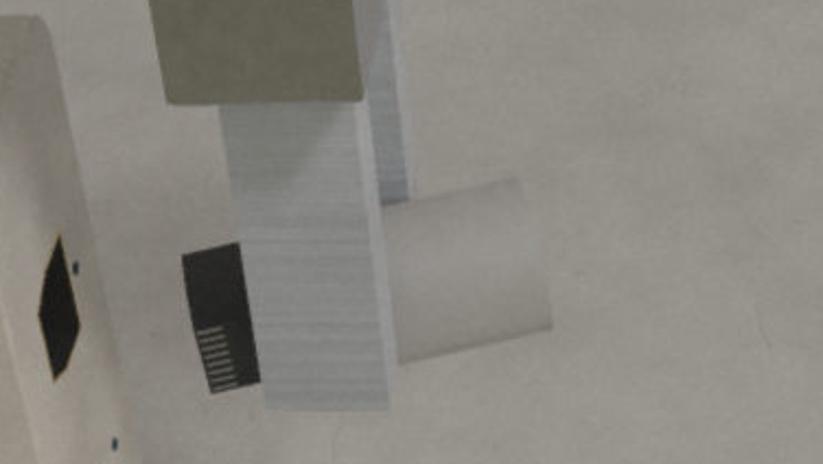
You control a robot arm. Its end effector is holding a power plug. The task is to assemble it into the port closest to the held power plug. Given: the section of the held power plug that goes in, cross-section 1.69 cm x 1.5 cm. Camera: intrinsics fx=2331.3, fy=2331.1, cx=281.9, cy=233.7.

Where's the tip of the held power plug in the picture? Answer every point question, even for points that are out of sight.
[197, 331]
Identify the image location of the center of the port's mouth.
[58, 314]
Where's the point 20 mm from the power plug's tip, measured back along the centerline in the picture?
[333, 299]
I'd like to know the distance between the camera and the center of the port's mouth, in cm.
32.9 cm
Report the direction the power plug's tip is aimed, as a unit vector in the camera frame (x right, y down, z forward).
[-0.97, 0.23, 0.02]
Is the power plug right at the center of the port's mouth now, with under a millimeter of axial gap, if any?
no
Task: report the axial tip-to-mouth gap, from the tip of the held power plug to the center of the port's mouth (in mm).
17.6
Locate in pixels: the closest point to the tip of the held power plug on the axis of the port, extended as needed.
[180, 313]
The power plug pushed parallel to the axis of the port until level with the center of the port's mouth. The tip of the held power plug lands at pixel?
[79, 331]
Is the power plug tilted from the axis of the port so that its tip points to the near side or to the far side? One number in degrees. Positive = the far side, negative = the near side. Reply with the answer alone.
-9.4
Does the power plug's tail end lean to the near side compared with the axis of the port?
no
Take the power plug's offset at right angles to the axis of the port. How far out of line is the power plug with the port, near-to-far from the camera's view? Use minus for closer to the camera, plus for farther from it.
+10.7 mm
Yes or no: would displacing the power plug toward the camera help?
Yes
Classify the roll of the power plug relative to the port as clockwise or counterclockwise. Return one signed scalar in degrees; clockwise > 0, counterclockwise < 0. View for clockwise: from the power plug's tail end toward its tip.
1.5
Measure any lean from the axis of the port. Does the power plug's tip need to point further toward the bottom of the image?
No
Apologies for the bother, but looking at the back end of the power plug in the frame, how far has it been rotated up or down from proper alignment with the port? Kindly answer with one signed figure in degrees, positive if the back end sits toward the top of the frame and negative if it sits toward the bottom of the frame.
+13.0°
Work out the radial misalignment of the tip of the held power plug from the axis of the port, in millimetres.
11.0
